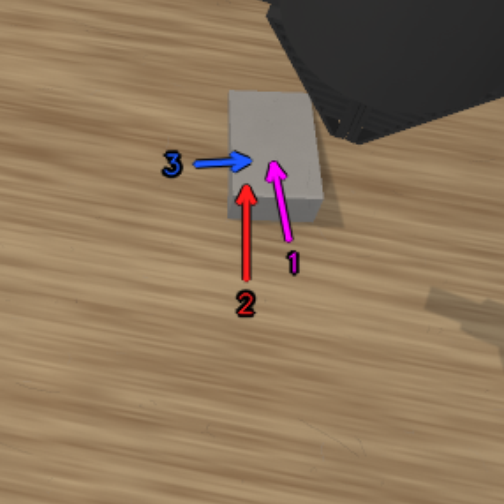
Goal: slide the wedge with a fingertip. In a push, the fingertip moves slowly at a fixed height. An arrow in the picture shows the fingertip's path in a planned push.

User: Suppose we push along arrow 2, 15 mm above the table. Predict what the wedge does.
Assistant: It slides, and turns clockwise by about 20° (seen from above).
